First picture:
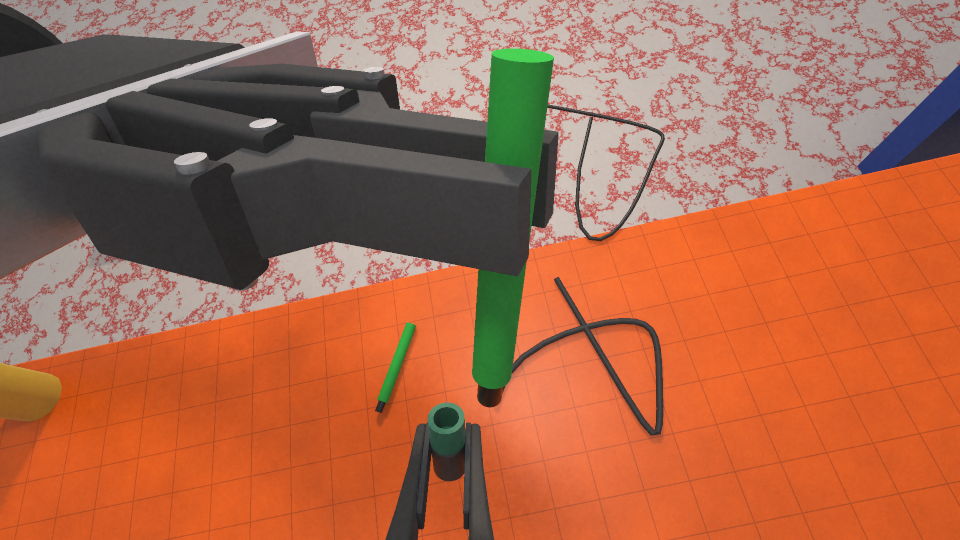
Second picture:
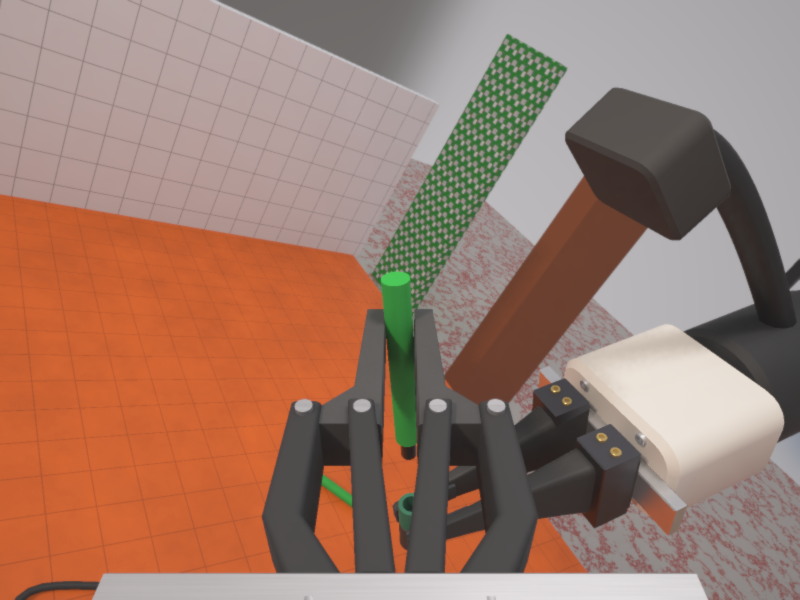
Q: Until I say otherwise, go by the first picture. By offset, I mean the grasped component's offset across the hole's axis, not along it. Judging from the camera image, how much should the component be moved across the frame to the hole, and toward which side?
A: 11.1 mm toward the left
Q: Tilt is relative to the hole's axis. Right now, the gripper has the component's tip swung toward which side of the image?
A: Left
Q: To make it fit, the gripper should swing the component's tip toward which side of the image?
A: Right
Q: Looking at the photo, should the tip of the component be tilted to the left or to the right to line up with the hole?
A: To the right.
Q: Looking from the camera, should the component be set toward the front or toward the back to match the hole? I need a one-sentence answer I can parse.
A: It should be set toward the back.
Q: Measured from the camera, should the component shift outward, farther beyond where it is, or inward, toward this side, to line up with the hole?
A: Outward
